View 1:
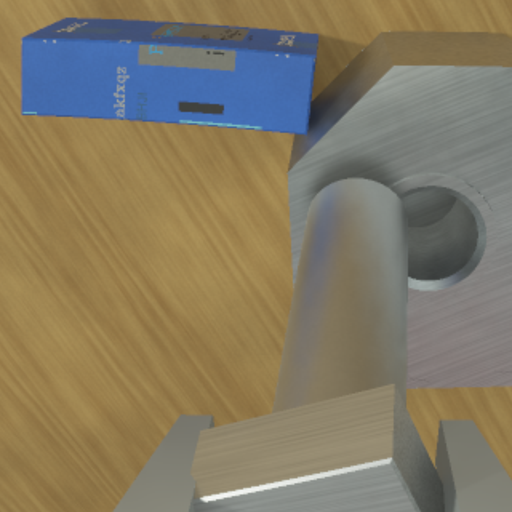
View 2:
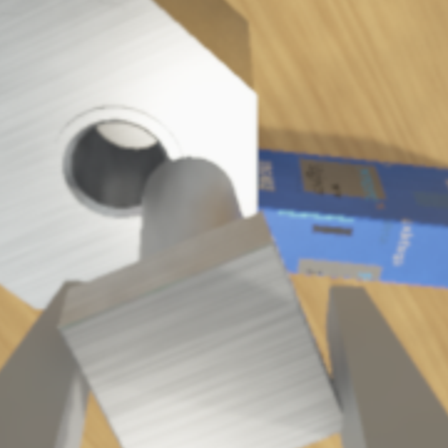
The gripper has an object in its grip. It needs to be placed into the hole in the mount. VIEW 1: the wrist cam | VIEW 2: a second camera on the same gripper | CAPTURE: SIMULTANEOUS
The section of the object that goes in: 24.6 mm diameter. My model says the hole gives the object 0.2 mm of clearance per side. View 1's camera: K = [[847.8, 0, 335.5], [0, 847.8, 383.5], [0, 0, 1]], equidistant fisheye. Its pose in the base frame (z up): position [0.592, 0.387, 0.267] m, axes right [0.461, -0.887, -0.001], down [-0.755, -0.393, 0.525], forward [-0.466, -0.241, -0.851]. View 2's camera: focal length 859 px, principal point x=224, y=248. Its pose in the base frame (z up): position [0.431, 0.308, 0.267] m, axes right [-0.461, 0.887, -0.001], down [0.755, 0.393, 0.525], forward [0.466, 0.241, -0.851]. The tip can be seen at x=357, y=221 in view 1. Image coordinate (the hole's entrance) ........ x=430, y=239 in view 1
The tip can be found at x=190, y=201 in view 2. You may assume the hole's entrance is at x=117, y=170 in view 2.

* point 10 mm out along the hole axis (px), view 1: x=434, y=254
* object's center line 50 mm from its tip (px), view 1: x=344, y=358
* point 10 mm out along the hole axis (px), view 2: x=113, y=188
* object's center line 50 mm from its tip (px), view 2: x=197, y=272
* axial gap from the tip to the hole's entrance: 4.9 mm
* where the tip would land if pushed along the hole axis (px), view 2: x=191, y=192
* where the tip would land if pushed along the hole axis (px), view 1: x=356, y=215
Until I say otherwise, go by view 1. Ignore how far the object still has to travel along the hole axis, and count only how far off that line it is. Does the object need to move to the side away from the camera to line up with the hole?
Yes
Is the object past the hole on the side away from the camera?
No
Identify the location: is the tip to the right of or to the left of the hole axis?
left
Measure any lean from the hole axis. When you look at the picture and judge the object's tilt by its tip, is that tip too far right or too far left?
The tip is too far right.
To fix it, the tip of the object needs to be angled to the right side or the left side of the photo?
It needs to be angled to the left side.
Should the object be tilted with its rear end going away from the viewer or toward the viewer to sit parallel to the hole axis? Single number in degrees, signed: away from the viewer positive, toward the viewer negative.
-11.0
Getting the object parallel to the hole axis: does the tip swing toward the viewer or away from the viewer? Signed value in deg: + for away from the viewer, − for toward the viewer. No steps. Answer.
11.0
